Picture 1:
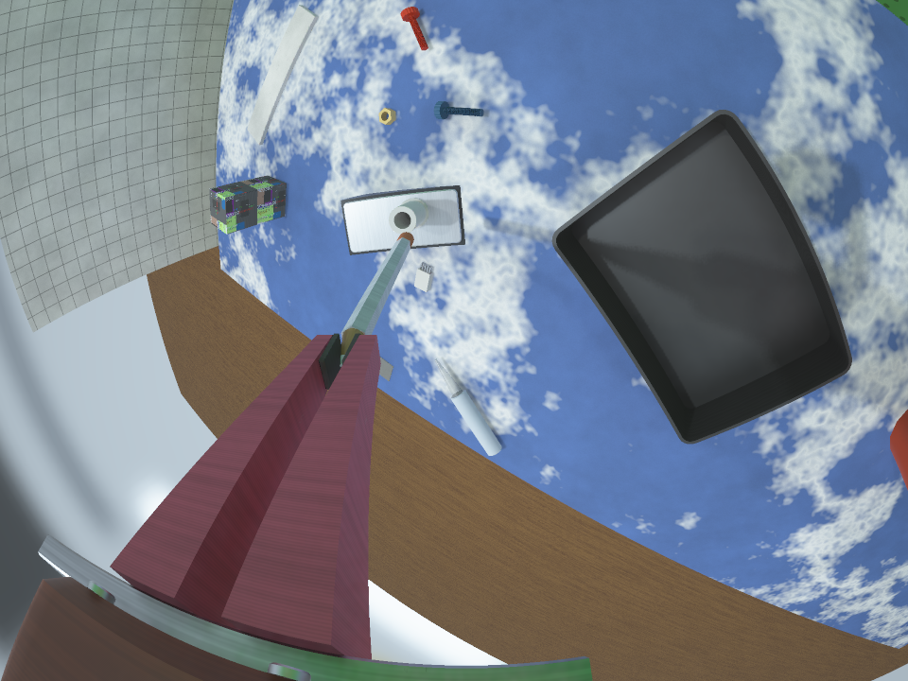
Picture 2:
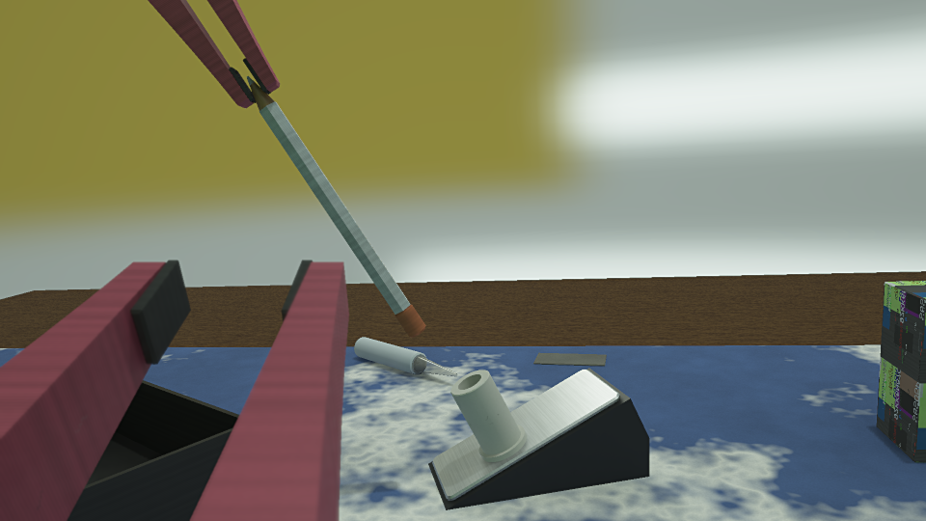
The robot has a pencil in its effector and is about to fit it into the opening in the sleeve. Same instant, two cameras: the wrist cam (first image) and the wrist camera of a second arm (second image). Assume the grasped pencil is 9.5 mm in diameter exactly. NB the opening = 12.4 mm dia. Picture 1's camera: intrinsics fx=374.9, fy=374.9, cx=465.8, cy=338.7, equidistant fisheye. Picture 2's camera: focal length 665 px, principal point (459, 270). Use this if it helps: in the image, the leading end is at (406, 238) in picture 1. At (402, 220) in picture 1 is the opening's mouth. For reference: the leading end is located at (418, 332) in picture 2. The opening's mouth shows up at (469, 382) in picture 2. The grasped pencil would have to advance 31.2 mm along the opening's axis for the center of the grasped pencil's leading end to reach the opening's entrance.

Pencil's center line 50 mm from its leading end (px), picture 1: (391, 265)
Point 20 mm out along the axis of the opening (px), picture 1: (394, 225)
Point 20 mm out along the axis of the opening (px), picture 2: (450, 346)
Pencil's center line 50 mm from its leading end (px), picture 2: (358, 243)
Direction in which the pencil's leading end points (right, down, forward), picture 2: [0.53, 0.83, 0.18]
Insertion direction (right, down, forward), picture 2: [0.45, 0.86, 0.24]
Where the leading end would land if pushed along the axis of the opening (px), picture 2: (448, 386)
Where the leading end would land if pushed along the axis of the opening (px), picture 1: (417, 229)
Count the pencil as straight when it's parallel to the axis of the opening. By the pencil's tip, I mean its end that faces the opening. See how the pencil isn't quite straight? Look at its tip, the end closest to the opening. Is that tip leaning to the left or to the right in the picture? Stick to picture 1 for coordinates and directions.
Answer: Left
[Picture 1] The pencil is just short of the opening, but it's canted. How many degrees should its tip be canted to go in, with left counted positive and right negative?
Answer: -5°
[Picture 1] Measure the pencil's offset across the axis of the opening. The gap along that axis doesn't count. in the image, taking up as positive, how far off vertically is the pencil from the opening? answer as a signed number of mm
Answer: -6.8 mm
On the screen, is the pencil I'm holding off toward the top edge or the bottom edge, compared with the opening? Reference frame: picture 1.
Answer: bottom
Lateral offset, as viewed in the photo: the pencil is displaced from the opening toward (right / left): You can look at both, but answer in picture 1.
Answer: Right
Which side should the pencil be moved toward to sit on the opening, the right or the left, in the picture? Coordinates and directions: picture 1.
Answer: left
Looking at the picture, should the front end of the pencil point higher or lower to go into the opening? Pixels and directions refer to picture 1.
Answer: lower
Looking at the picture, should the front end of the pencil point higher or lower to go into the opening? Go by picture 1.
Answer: lower
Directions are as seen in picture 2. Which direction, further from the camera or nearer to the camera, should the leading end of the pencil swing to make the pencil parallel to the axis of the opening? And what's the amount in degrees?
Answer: Further, 4 degrees
